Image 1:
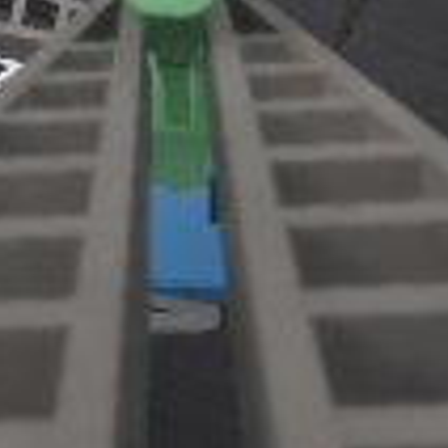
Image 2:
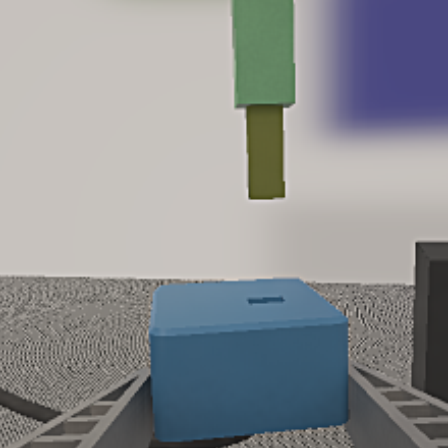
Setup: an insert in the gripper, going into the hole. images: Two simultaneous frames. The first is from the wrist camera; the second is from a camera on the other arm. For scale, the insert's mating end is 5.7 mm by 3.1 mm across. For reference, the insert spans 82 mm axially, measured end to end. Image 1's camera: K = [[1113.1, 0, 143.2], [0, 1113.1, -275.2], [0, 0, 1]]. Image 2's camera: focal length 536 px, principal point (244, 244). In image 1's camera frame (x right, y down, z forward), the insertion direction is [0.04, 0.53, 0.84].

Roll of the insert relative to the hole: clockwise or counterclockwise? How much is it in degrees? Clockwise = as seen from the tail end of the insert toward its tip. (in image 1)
3.8 degrees clockwise
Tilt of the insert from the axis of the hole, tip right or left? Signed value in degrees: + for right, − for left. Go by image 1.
0.0
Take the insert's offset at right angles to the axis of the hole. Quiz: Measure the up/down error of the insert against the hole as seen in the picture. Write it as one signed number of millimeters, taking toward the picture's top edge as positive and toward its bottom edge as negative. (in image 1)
+0.6 mm
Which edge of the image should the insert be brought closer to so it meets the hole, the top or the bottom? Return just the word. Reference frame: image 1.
bottom
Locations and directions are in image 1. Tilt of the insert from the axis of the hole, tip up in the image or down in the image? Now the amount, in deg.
0.0 degrees
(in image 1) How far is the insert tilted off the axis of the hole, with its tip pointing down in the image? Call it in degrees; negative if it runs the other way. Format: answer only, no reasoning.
0.0
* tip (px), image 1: (183, 170)
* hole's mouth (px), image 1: (222, 199)
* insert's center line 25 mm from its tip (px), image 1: (181, 126)
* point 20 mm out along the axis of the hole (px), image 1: (226, 172)
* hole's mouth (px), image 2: (265, 300)
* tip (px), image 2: (266, 198)
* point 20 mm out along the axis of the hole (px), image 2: (263, 187)
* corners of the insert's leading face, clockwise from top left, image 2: (248, 198), (282, 197), (284, 198), (249, 199)
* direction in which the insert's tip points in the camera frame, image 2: [0.03, 0.99, 0.14]
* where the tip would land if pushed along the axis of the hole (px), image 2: (269, 308)
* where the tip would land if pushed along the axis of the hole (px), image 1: (184, 195)
